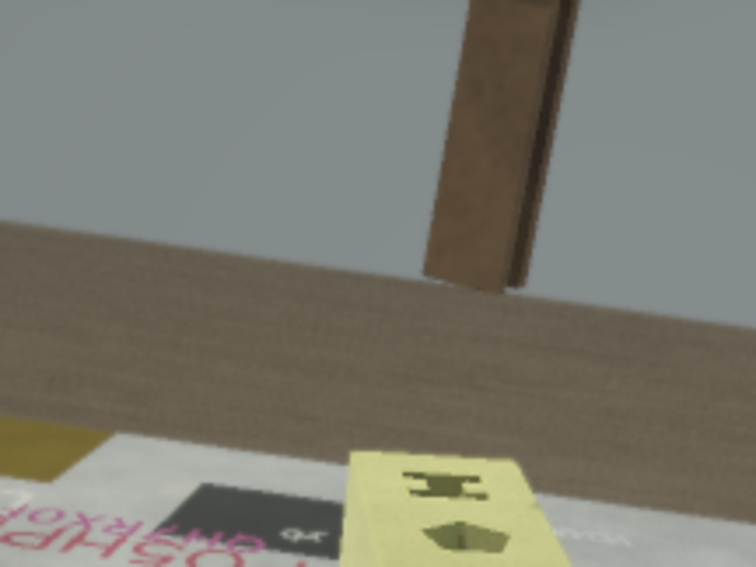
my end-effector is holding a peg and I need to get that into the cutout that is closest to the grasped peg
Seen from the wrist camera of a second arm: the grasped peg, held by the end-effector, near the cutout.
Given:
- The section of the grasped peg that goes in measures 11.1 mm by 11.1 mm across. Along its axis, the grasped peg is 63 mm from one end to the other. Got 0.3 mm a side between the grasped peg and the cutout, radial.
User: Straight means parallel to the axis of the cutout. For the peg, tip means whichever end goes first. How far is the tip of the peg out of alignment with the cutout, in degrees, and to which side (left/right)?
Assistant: 4 degrees, left

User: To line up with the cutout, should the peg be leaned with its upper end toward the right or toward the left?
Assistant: Its upper end should be leaned toward the left.

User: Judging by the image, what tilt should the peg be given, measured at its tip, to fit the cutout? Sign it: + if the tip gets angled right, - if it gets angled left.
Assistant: 4°

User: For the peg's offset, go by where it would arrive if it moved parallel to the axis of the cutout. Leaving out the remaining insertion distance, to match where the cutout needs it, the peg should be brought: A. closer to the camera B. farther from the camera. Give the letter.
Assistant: B

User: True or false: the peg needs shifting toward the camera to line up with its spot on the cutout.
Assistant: False

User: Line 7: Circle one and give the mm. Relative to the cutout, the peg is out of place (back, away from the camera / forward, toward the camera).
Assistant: Forward, toward the camera, 4.8 mm
